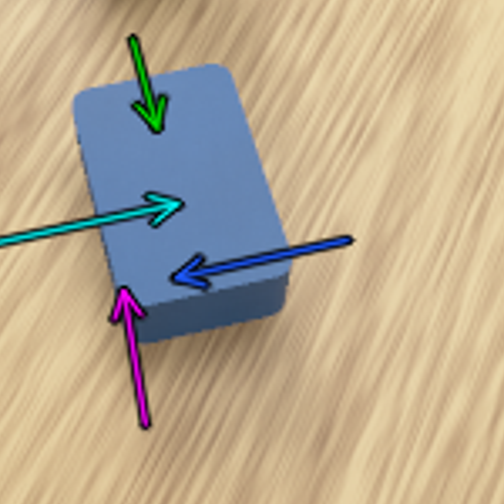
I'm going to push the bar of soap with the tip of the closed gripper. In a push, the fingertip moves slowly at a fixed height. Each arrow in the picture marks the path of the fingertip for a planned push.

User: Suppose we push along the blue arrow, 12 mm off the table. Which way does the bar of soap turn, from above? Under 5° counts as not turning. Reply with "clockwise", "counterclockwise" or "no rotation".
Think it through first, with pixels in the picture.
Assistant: The push goes from (348, 239) to (176, 277).
In the picture, it goes mostly left.
The center of mass is at (178, 201).
The push's line passes below the center of mass.
Pushing left, below the center of mass, turns it clockwise.
Answer: clockwise
